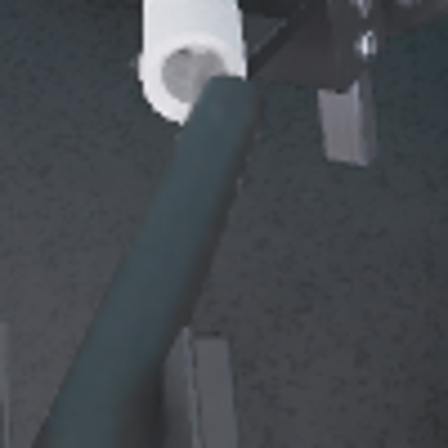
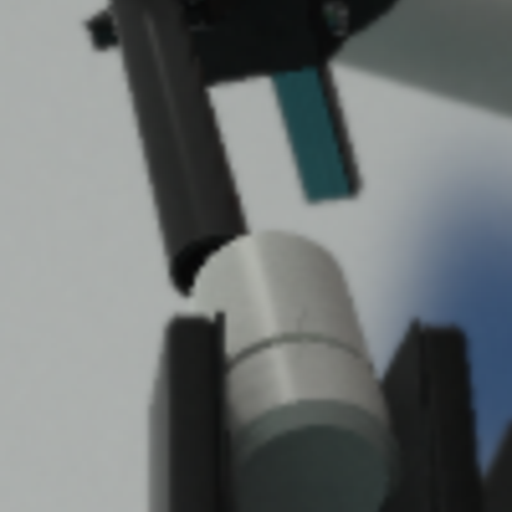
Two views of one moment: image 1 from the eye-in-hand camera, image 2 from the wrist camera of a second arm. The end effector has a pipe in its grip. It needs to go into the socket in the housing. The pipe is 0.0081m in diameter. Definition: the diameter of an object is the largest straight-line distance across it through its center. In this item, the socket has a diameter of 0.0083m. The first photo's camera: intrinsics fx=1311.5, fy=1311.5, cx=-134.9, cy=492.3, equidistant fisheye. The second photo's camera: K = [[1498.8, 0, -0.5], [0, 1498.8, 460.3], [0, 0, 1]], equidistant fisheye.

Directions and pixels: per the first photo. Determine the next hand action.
Tilt the pipe's rear end 12.6° right and 4.1° farther from the camera, pivoting on its tip. Move the pipe 4.0 mm left and 3.5 mm farther from the camera. Then guide it straight in.
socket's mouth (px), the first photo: (194, 79)
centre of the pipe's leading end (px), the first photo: (230, 105)
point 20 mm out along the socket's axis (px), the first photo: (199, 167)
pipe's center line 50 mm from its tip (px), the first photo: (120, 371)
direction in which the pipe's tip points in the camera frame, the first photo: [0.39, -0.67, 0.63]
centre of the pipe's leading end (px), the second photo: (213, 269)
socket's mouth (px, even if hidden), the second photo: (269, 301)
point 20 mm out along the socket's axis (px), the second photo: (243, 192)
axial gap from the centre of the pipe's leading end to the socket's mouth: 12.8 mm
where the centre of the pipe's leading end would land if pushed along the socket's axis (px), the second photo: (227, 345)
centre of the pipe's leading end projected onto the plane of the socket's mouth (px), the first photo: (225, 53)
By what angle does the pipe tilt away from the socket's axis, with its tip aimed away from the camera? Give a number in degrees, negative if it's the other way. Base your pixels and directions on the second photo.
13.1
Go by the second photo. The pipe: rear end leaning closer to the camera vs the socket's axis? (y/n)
yes
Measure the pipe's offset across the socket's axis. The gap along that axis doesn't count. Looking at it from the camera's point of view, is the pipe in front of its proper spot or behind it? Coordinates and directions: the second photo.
behind
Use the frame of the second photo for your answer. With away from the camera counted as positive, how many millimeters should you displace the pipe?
-3.3 mm
